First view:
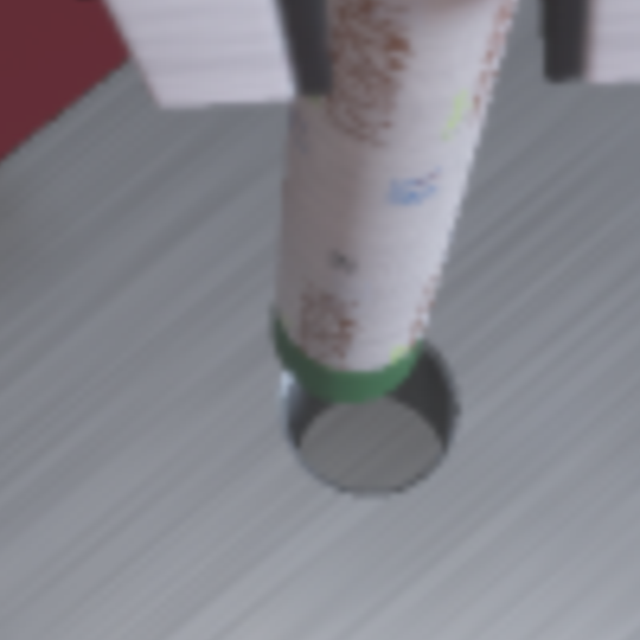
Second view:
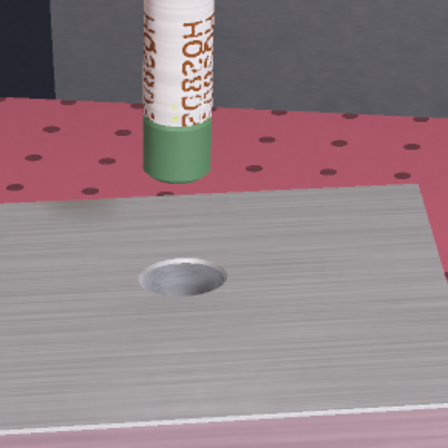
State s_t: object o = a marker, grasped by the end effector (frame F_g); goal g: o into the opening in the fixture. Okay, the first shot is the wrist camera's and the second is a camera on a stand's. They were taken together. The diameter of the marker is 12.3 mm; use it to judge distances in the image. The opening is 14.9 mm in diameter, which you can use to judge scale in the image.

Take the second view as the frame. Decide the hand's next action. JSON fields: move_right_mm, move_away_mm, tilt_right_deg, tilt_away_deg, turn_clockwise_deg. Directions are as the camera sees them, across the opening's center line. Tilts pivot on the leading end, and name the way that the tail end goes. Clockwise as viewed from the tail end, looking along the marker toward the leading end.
{"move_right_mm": 0.4, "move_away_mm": -2.3, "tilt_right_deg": -3, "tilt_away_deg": 2, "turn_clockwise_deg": 0}
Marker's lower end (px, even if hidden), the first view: [346, 333]
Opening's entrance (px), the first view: [369, 407]
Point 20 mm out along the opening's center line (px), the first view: [367, 351]
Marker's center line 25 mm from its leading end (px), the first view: [361, 247]
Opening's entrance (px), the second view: [183, 277]
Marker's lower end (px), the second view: [176, 171]
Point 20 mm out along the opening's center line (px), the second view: [179, 176]
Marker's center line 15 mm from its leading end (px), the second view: [177, 96]
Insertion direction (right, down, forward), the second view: [-0.02, 0.91, 0.42]
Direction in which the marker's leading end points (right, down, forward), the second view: [-0.07, 0.89, 0.44]
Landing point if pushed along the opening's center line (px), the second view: [180, 271]
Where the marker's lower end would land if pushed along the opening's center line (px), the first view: [349, 390]
